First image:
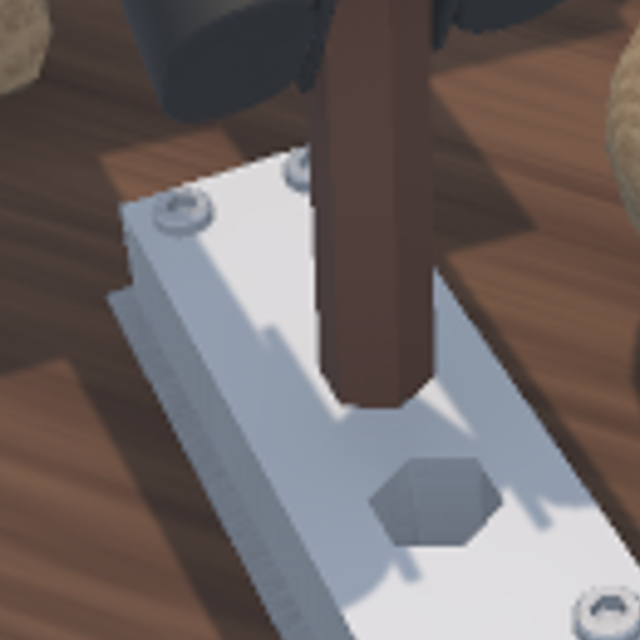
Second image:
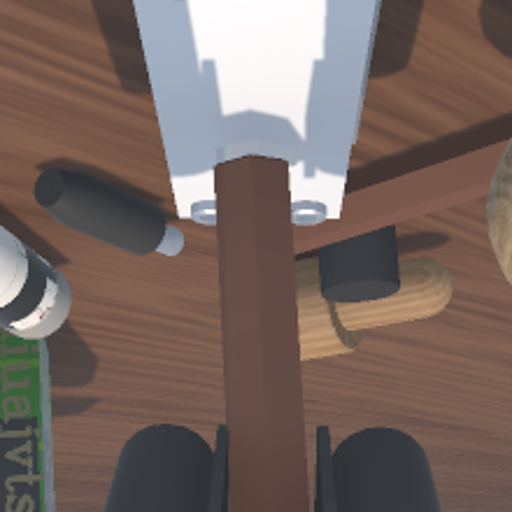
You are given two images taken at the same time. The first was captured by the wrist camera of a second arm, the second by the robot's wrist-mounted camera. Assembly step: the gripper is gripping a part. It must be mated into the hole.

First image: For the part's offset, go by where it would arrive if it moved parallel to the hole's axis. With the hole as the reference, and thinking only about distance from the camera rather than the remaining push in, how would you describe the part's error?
Further from the camera than the target
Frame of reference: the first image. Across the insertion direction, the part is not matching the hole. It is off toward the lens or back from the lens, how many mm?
Back from the lens, 11.3 mm.
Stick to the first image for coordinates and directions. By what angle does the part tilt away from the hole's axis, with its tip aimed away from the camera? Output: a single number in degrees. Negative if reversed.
-2
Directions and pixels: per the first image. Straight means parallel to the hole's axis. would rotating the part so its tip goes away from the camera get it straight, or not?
yes
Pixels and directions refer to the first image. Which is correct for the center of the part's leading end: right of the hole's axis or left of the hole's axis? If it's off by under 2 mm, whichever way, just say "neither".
Left
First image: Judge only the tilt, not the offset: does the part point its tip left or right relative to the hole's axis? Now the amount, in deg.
4 degrees left
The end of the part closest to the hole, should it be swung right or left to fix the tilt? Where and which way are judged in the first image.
It should be swung right.
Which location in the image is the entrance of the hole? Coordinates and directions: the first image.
(436, 501)
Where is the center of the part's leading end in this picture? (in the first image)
(377, 378)
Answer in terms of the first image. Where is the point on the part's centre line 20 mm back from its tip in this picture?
(372, 213)
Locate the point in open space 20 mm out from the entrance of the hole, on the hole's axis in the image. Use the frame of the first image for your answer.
(420, 345)
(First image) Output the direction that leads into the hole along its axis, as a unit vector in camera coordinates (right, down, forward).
[0.01, 0.83, 0.56]
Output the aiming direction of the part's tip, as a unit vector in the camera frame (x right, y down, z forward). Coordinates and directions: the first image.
[-0.05, 0.85, 0.52]
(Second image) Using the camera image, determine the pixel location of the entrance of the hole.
(256, 157)
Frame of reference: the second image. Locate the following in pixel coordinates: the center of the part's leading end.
(250, 168)
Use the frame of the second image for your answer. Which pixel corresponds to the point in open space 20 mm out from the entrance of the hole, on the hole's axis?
(254, 292)
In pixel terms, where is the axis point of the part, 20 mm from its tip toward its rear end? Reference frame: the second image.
(259, 314)
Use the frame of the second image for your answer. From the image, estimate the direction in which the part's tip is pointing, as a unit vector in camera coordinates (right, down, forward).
[-0.04, -0.99, 0.17]
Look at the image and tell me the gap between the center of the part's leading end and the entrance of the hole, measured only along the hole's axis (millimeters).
6.3
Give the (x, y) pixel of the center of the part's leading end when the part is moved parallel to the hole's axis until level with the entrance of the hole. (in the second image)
(251, 123)
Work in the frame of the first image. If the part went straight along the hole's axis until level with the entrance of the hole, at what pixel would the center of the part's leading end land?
(382, 424)
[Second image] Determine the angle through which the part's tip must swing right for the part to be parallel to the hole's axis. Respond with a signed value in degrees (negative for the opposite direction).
4
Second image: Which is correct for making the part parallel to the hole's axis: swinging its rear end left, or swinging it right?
Left
